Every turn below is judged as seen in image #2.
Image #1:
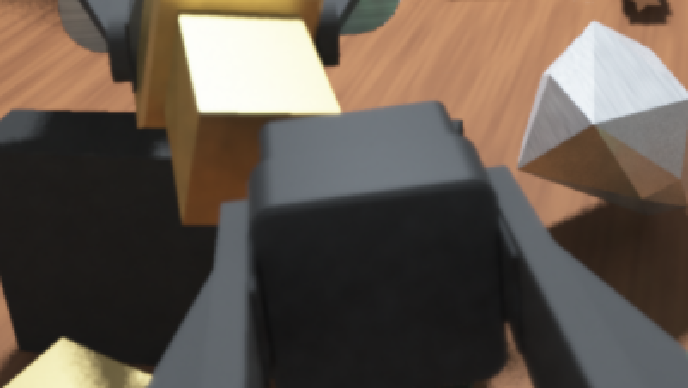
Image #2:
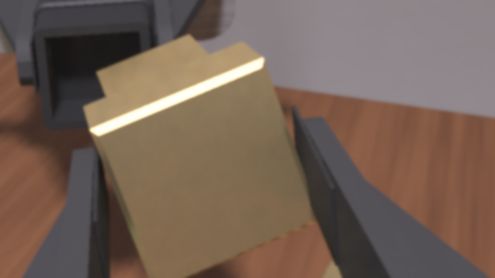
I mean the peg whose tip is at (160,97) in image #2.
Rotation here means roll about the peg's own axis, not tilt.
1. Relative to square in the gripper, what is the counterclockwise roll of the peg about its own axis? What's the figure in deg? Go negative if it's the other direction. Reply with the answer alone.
+12
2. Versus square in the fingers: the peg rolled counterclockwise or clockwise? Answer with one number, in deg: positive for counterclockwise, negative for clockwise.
+12
